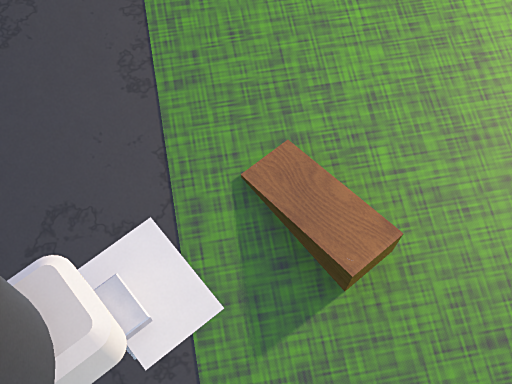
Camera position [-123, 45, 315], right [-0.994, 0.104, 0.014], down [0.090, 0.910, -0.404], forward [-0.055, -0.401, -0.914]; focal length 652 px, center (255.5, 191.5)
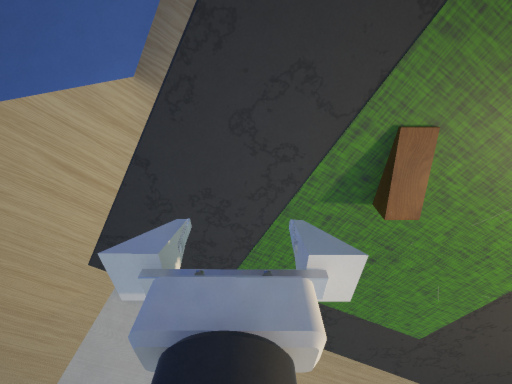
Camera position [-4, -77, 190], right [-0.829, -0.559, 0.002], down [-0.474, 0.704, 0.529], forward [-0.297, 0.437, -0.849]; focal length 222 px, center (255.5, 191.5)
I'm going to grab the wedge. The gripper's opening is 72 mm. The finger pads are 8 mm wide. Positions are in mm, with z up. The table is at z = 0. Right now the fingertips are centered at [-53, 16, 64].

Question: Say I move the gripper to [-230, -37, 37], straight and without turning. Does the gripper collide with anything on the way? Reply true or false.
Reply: false
